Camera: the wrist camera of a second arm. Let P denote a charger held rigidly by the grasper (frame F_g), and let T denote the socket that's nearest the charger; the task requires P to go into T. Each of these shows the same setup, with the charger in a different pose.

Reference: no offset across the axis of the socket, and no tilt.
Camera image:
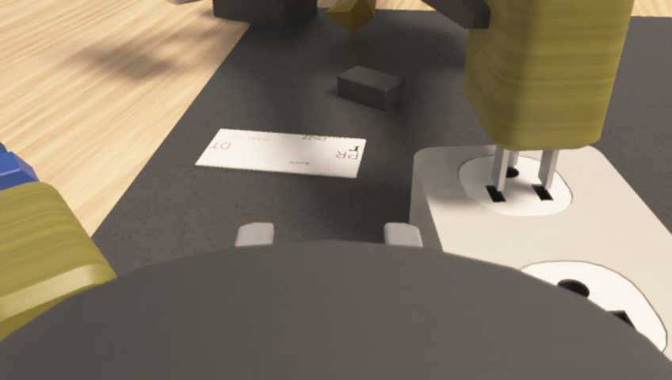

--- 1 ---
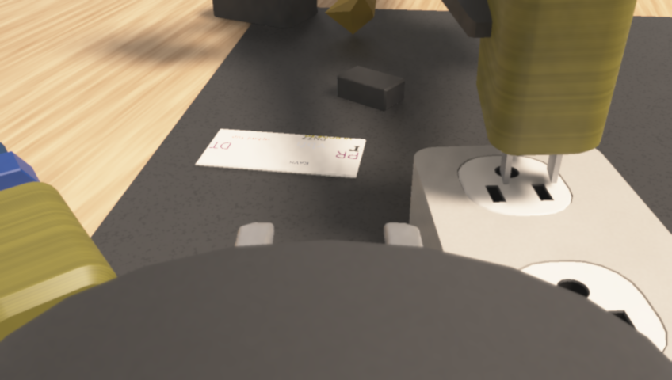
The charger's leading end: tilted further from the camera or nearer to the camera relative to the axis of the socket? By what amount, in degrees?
9 degrees further
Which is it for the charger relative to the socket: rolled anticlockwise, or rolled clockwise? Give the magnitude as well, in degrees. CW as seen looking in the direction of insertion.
7 degrees clockwise
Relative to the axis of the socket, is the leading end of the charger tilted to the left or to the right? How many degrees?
1 degree right
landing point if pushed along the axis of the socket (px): (523, 170)

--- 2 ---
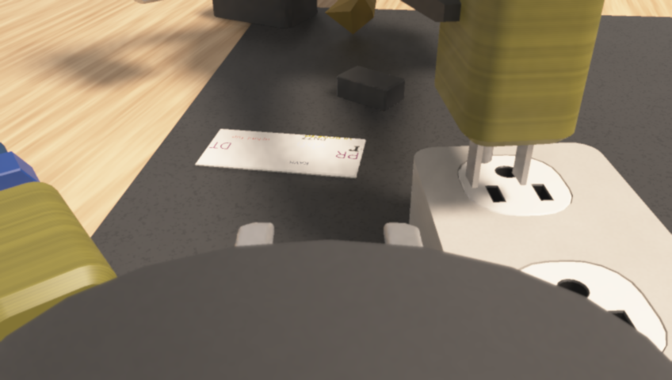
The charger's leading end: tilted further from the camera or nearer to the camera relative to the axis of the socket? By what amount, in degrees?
0 degrees
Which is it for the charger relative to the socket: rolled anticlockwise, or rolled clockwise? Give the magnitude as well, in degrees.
2 degrees anticlockwise
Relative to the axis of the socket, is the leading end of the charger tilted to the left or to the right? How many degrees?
0 degrees
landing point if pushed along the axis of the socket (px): (486, 187)

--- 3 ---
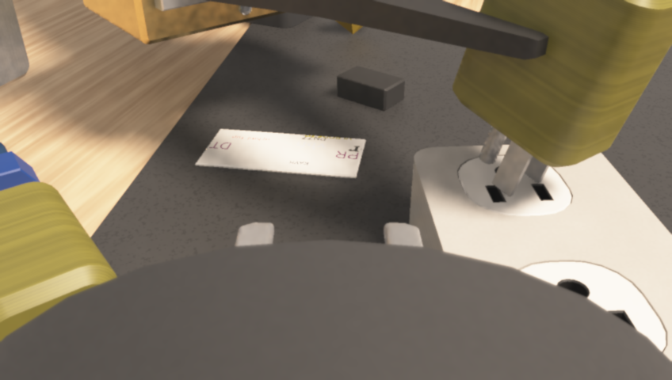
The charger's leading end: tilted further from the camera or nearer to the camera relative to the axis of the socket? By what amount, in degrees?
4 degrees further
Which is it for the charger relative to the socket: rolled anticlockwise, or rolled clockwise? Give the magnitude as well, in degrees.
36 degrees anticlockwise
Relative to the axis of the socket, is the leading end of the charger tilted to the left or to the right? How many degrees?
13 degrees left
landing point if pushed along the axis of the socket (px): (500, 179)

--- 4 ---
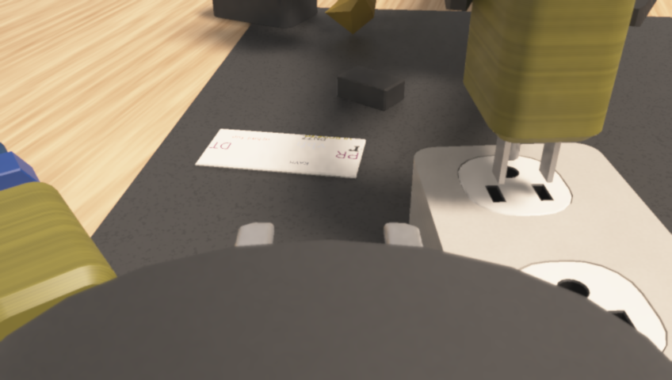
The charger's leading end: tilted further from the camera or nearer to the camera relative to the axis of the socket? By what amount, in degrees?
0 degrees
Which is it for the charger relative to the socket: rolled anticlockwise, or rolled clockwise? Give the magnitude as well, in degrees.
0 degrees
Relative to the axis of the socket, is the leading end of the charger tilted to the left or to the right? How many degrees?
0 degrees
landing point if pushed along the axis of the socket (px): (513, 182)

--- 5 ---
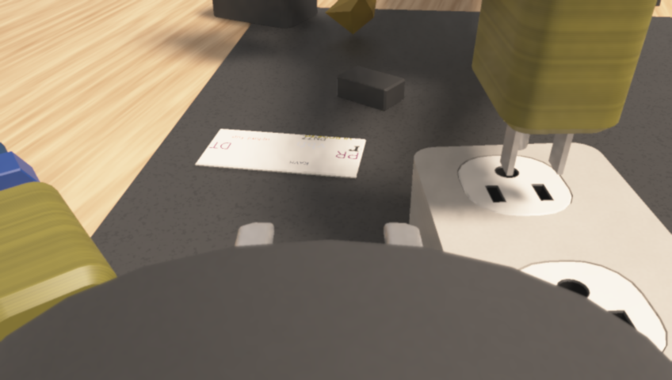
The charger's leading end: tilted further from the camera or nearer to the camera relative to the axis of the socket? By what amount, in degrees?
2 degrees further
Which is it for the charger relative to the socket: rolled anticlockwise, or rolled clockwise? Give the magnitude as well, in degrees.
0 degrees
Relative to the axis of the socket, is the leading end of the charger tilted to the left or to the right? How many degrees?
2 degrees left
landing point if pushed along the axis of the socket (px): (518, 191)
